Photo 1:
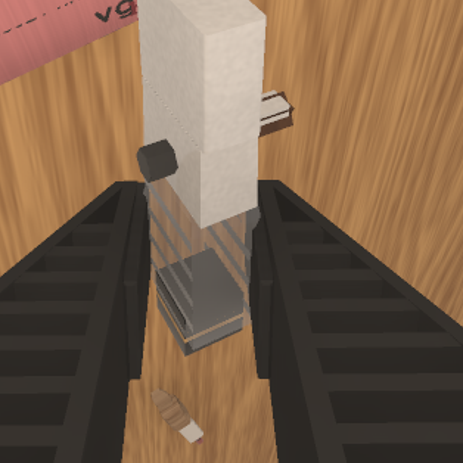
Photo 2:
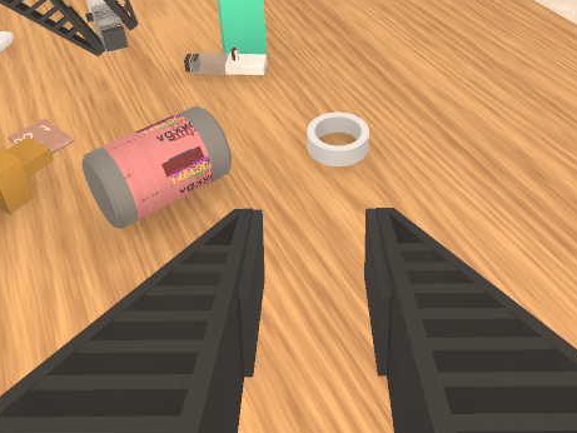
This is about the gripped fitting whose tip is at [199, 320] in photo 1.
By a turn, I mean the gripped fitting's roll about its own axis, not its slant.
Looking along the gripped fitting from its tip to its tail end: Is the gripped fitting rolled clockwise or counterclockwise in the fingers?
Clockwise

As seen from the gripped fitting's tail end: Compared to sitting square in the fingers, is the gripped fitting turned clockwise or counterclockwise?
Counterclockwise
